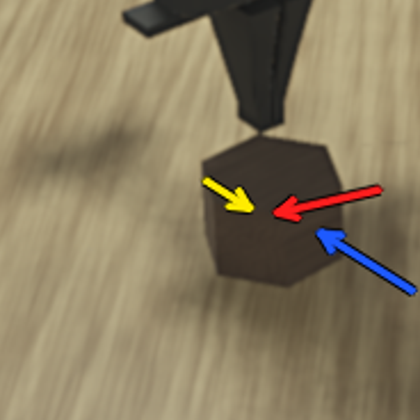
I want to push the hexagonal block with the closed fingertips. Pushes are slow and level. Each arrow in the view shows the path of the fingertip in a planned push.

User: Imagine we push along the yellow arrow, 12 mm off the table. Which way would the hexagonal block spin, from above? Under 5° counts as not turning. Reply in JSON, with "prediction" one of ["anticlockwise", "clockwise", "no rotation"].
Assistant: {"prediction": "no rotation"}
